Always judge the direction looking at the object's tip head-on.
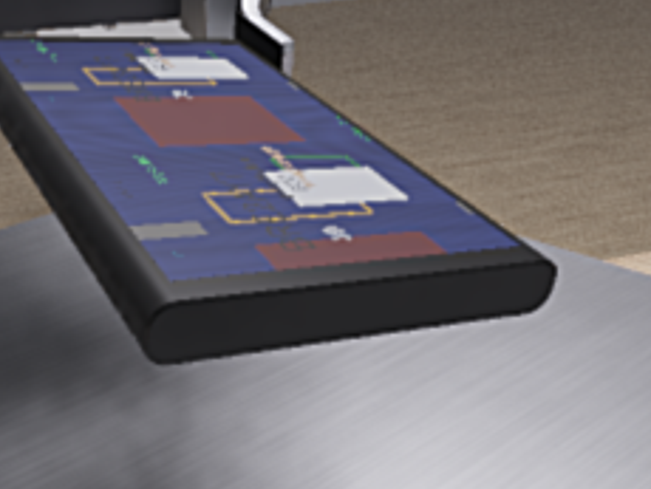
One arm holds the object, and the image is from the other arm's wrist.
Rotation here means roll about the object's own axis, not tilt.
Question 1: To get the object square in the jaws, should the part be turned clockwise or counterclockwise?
Counterclockwise
